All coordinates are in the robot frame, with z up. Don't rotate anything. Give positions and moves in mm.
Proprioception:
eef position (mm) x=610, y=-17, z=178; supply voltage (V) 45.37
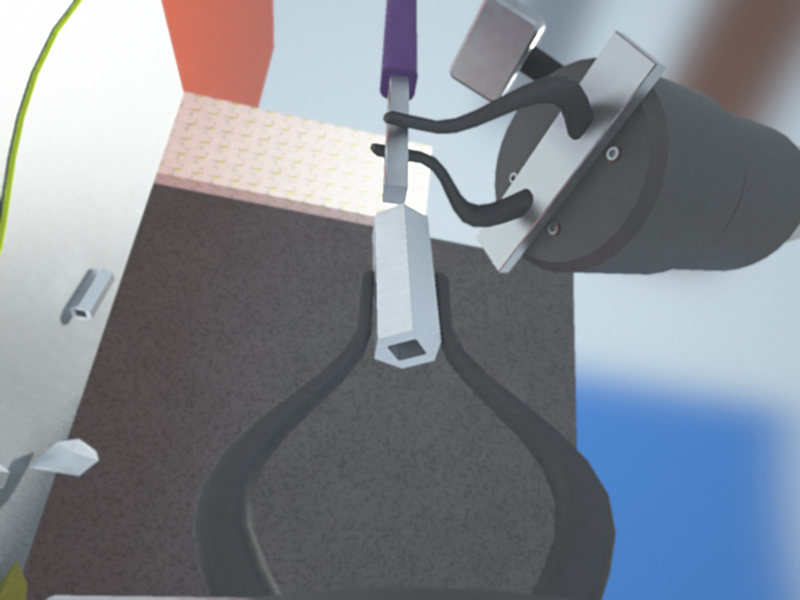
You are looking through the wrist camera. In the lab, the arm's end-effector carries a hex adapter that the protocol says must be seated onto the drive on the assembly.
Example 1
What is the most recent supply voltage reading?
45.37 V
